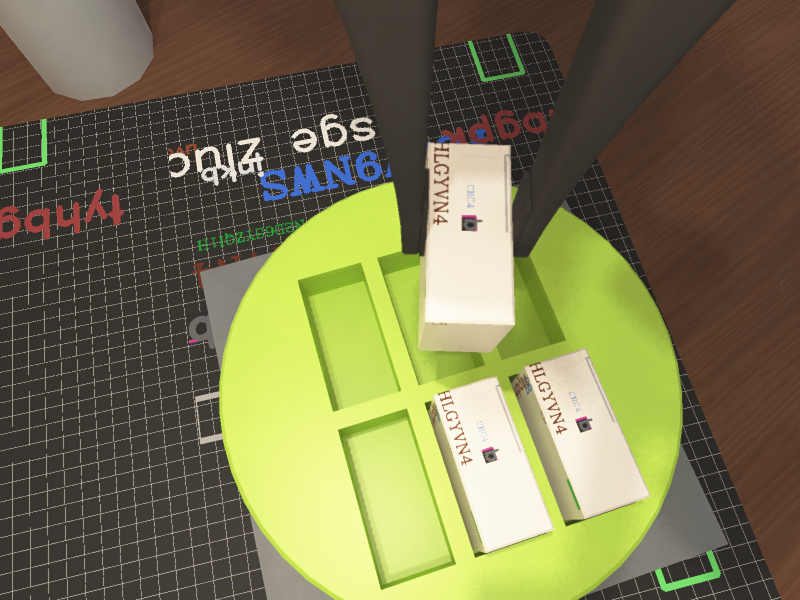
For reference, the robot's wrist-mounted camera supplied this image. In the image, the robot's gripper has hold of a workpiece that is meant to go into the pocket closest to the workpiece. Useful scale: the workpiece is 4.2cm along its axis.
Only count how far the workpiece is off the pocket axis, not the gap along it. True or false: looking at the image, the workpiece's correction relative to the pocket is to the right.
False
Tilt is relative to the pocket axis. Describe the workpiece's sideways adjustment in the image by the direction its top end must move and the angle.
Left, 2°
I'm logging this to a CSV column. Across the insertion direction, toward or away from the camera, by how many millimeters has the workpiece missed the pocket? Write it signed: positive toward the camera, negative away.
1
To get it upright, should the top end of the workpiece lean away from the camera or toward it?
away
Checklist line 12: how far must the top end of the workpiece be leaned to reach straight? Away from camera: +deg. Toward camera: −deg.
5°
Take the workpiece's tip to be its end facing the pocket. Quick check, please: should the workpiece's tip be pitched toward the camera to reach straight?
Yes
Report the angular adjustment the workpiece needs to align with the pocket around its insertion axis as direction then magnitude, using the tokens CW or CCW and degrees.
CCW 19
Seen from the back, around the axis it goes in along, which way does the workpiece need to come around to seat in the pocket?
Counterclockwise
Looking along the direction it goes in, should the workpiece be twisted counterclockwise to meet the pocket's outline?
Yes.
